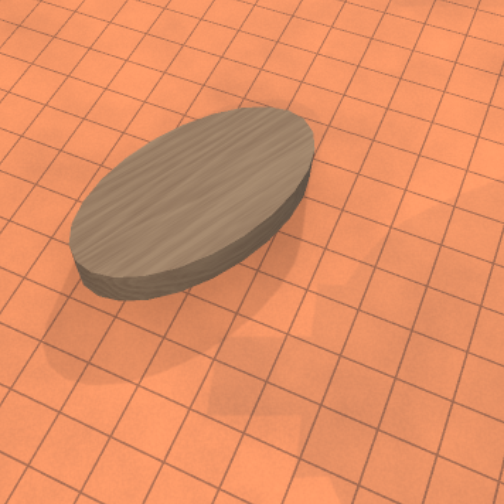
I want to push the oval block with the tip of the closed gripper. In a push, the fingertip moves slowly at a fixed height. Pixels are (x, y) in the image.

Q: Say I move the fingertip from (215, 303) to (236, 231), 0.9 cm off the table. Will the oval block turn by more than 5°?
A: Yes
